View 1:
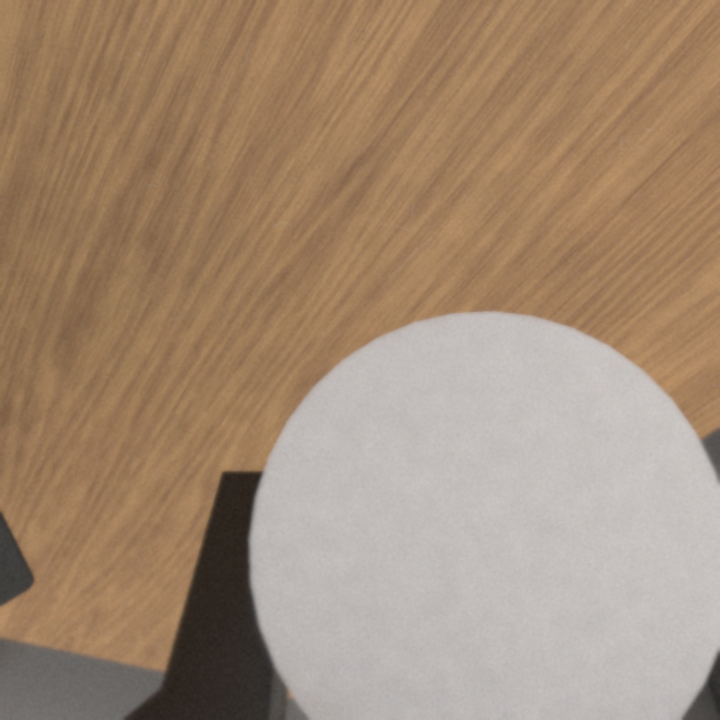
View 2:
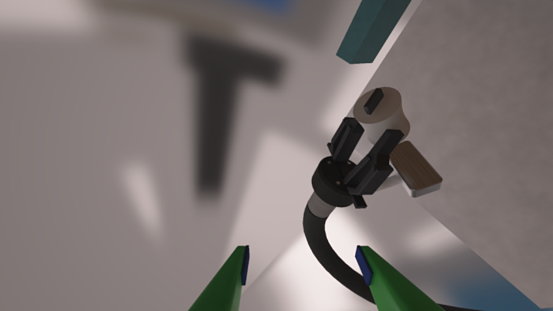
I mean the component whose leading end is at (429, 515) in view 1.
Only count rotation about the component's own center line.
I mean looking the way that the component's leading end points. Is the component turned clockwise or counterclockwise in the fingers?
Clockwise

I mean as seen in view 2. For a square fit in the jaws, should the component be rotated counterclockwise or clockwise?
Clockwise

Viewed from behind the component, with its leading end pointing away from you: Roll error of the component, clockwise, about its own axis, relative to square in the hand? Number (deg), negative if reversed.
+32

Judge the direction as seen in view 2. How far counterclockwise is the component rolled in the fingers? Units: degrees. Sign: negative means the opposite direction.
+32

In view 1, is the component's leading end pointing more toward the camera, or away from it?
Away
